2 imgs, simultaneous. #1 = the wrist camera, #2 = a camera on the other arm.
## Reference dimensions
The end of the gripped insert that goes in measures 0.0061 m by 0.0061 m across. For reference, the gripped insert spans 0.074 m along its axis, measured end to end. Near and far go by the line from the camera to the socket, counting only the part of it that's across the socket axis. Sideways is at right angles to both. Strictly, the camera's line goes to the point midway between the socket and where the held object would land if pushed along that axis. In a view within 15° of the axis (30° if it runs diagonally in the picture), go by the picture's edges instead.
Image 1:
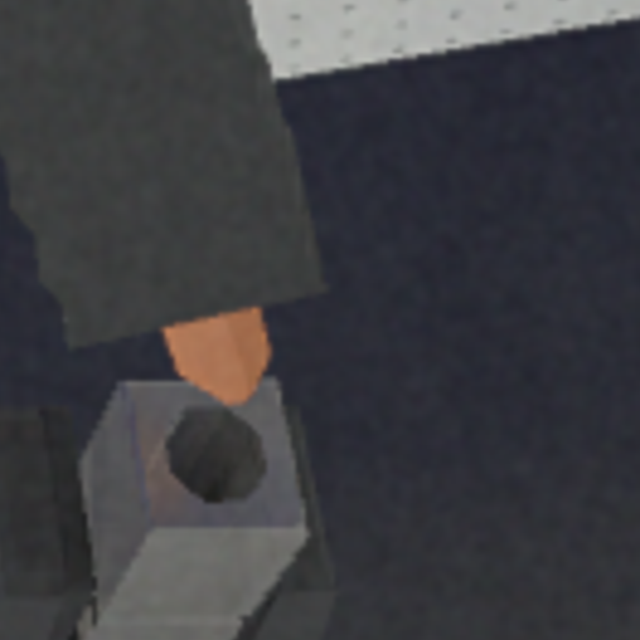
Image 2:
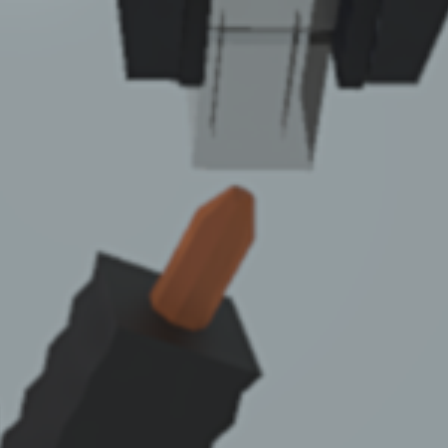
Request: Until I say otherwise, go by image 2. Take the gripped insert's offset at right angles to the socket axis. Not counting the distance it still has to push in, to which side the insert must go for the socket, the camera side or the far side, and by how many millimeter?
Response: To the far side, 1.9 mm.
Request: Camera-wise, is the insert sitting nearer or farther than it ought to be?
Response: nearer
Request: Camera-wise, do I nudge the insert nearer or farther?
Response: farther
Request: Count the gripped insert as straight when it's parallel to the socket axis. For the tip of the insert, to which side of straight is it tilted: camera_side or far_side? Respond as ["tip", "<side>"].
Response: ["tip", "far_side"]
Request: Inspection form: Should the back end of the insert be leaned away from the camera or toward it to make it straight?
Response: The back end should be leaned 24.3° away from the camera.
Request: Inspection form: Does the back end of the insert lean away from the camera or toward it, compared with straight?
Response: The back end leans 24.3° toward the camera.
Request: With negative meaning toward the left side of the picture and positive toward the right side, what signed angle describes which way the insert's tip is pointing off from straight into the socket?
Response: +20.6°
